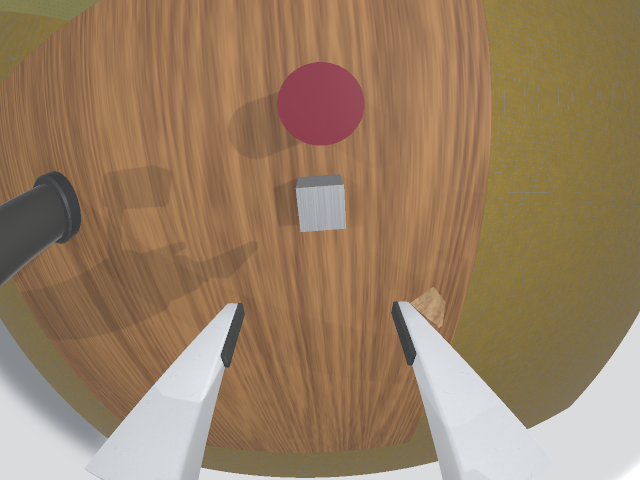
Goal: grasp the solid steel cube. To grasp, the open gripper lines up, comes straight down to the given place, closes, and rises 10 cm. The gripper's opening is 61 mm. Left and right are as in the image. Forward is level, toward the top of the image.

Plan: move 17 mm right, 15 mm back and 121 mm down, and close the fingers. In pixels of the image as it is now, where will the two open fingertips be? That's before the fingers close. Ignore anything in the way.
[300, 224] and [374, 224]

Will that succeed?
No

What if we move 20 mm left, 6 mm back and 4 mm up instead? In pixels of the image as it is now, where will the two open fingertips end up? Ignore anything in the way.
[202, 322] and [345, 326]

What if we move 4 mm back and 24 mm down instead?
[255, 282] and [379, 281]

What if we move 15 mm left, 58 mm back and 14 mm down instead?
[242, 364] and [345, 366]

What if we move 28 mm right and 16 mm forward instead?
[311, 276] and [461, 271]

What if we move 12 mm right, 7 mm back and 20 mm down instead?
[279, 292] and [404, 290]

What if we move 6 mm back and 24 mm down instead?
[256, 285] and [379, 284]

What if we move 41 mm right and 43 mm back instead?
[340, 370] and [450, 359]

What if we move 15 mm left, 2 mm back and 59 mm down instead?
[241, 246] and [342, 245]
